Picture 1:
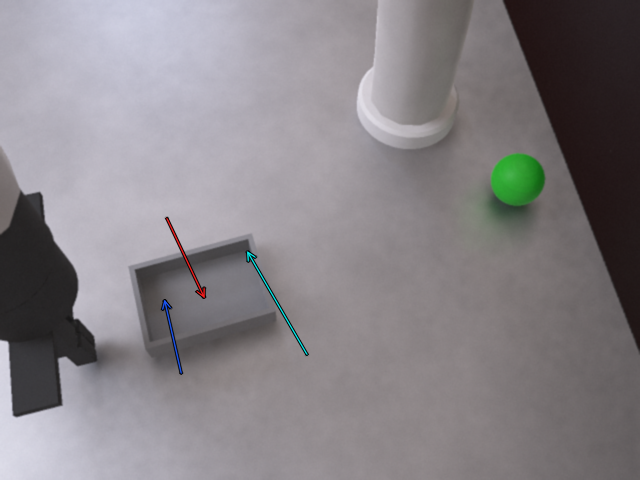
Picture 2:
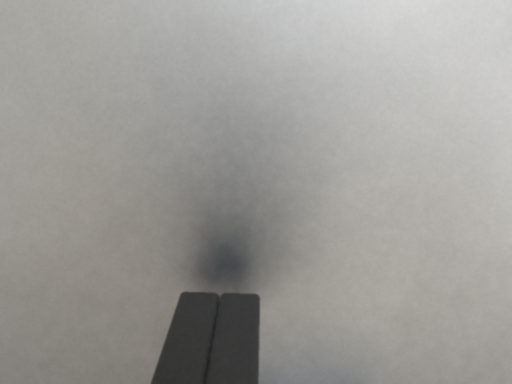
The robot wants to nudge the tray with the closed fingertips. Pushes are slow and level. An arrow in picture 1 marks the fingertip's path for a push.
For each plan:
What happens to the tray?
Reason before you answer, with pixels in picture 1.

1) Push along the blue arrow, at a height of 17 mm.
Center of mass: (203, 295)
Path: (181, 373) to (164, 300)
Looking along the push, its line passes 28 mm left of the center of mass.
Pushing on the left turns it clockwise.
Answer: It slides, and turns clockwise by about 35° (seen from above).
